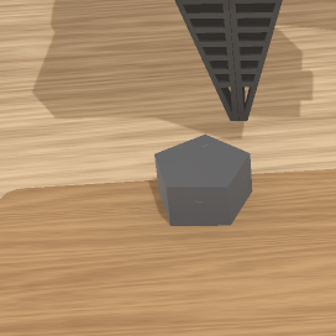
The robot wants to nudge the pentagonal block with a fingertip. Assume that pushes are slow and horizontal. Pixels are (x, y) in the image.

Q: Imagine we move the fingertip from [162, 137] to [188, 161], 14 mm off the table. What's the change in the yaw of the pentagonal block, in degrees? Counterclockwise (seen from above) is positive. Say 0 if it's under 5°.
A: 0
